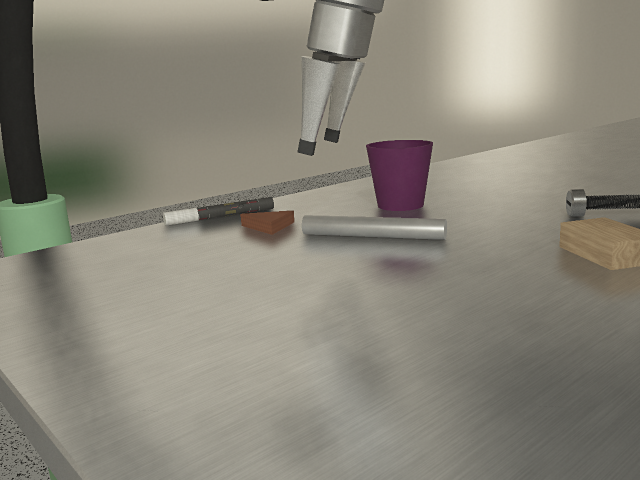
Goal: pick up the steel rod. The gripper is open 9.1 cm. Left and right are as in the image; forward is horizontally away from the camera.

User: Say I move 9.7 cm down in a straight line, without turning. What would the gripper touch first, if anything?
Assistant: The table
